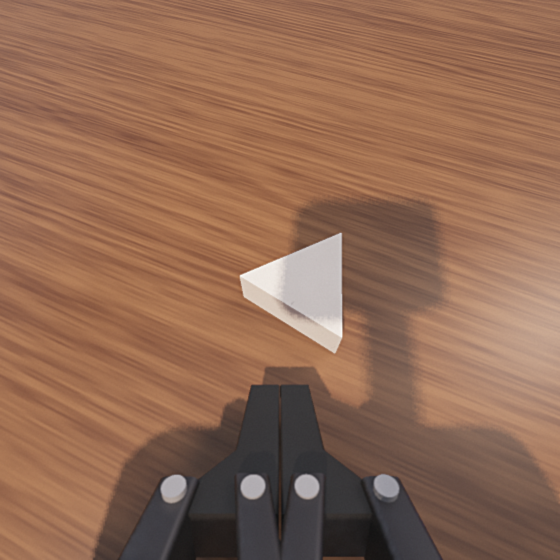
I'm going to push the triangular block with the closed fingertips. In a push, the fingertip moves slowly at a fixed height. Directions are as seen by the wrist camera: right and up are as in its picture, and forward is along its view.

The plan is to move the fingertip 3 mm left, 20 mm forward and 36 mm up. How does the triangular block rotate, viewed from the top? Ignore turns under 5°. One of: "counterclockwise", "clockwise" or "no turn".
clockwise

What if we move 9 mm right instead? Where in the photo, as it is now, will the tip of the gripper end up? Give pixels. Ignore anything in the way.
(310, 404)
